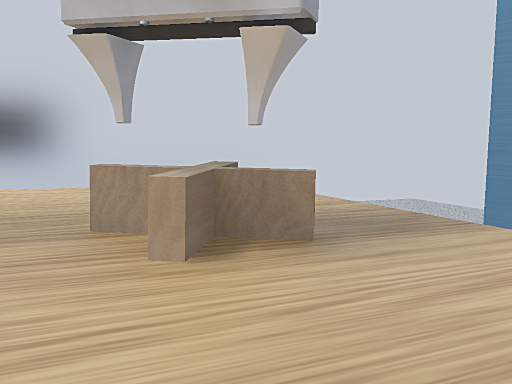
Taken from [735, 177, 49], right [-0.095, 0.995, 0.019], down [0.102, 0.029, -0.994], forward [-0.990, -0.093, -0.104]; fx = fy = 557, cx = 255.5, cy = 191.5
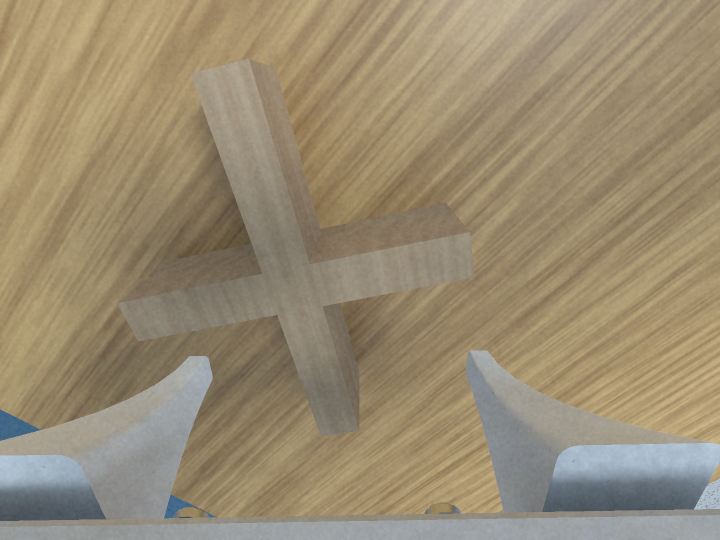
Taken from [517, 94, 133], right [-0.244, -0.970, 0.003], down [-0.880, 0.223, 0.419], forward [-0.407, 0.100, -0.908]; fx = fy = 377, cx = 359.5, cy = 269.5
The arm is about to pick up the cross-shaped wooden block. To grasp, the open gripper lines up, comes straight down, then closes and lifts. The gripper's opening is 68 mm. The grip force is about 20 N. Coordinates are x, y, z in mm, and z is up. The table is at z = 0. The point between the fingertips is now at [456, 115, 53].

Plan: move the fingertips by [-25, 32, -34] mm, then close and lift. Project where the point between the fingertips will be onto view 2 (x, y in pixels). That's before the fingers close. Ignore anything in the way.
[280, 373]

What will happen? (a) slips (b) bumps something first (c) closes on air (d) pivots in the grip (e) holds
e

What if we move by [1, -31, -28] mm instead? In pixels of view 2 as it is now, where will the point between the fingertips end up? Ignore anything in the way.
[435, 286]
